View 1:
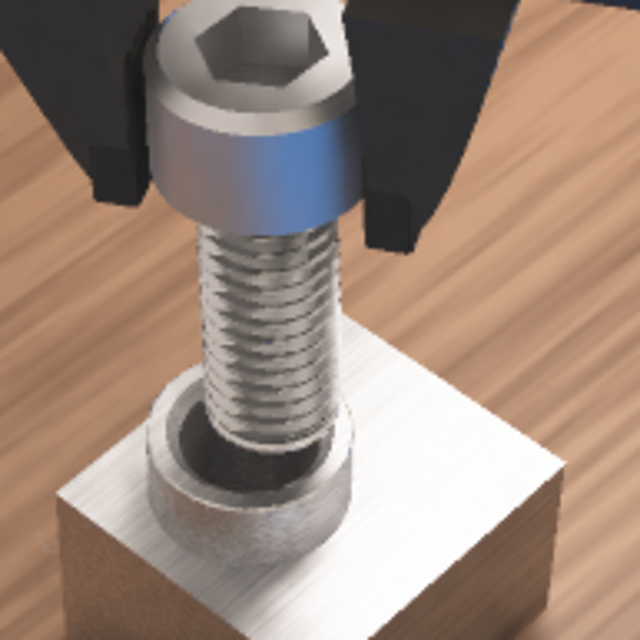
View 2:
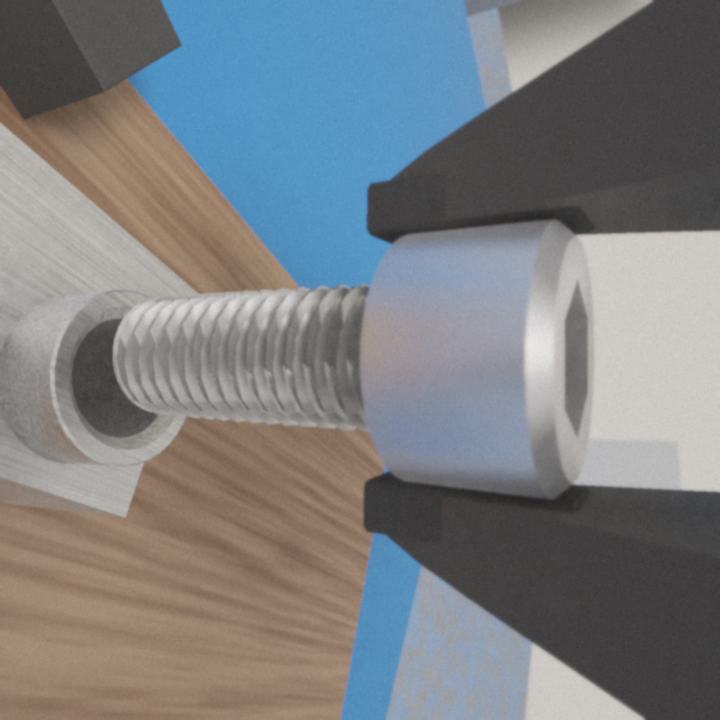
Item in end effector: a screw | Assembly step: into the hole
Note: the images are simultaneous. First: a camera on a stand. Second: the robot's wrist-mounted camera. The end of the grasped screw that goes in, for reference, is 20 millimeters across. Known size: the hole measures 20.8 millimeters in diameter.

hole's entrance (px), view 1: (249, 429)
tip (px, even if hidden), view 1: (273, 407)
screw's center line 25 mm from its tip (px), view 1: (269, 280)
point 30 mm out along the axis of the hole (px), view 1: (250, 289)
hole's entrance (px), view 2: (132, 377)
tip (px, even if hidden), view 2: (160, 355)
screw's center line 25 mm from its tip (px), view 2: (279, 356)
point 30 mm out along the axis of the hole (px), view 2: (277, 372)
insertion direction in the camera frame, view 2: [-0.90, 0.04, 0.44]
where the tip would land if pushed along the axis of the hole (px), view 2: (133, 356)
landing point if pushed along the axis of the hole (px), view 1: (273, 435)

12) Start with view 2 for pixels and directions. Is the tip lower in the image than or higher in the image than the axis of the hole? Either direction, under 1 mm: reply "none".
higher

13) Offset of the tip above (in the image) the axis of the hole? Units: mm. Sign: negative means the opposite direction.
3.6

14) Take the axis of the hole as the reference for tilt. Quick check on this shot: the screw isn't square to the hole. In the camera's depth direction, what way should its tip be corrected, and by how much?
Toward the camera, 3°

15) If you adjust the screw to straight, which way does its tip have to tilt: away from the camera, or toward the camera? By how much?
Toward the camera, 3 degrees

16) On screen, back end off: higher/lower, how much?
Lower, 3°

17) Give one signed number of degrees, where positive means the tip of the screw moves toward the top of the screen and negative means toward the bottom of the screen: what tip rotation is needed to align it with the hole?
-3

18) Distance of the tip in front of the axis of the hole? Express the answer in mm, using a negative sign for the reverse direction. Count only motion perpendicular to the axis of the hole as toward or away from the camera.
-0.3

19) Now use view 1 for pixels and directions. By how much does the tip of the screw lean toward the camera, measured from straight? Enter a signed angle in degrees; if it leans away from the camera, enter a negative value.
4°

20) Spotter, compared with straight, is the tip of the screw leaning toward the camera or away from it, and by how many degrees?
Toward the camera, 4°
